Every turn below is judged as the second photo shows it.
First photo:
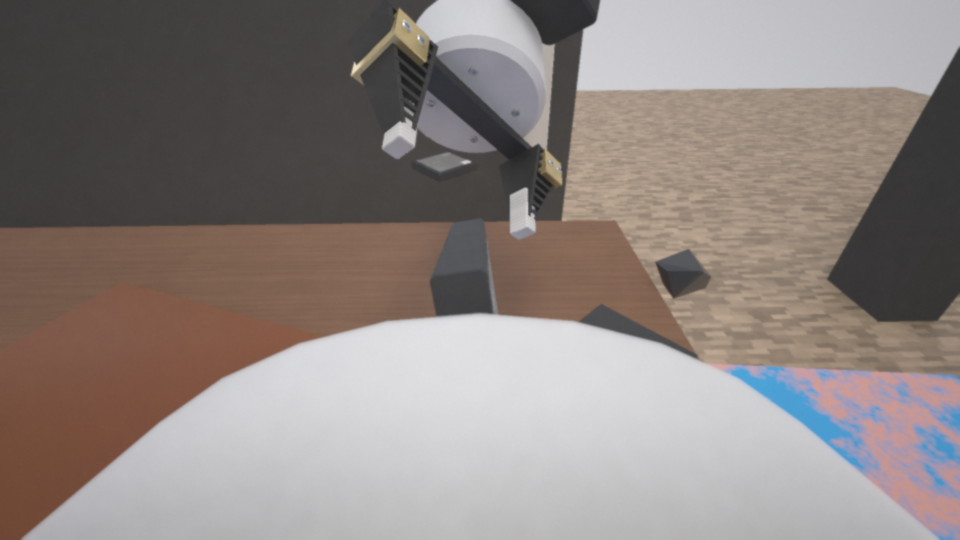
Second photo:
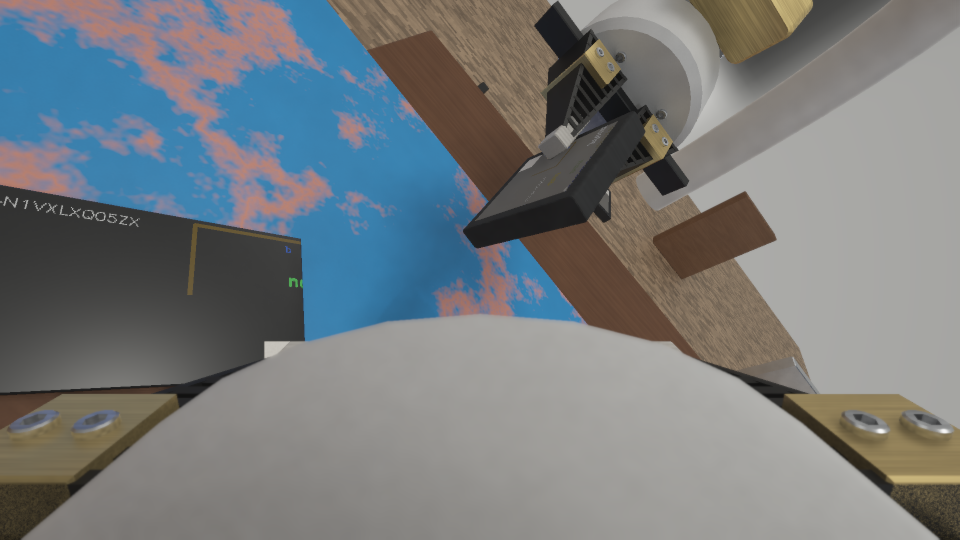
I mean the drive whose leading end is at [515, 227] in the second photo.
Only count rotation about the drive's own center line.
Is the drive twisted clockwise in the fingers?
Yes
